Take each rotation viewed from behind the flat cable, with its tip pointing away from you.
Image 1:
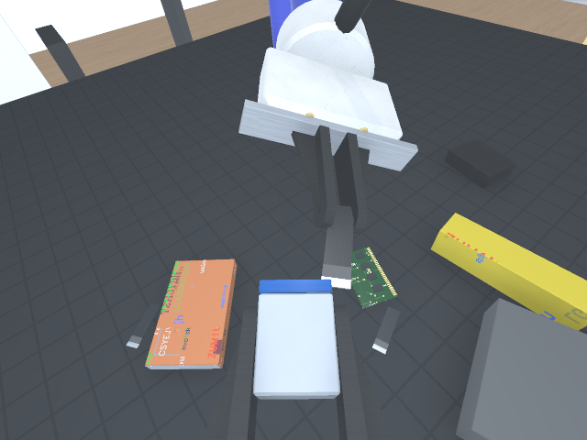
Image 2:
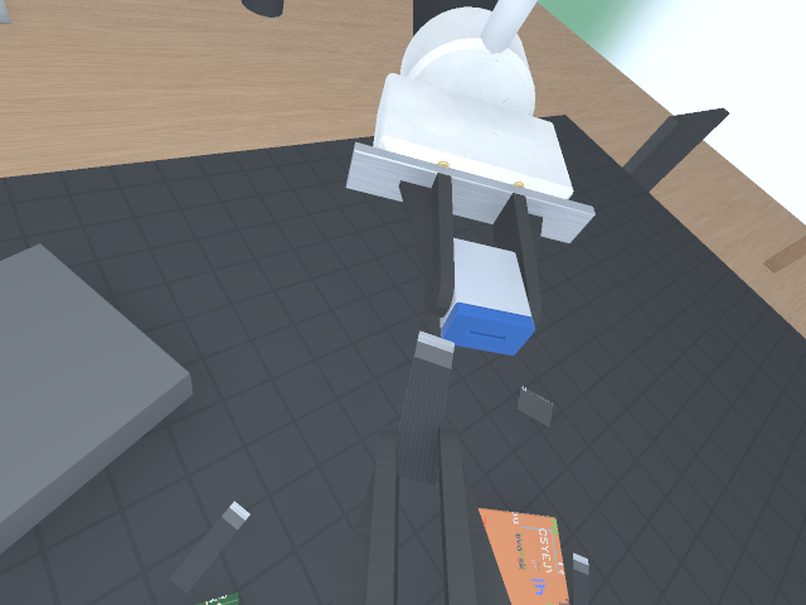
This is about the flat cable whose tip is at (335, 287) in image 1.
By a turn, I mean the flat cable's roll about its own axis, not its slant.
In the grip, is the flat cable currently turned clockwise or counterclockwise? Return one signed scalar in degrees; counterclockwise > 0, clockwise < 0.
-19.4
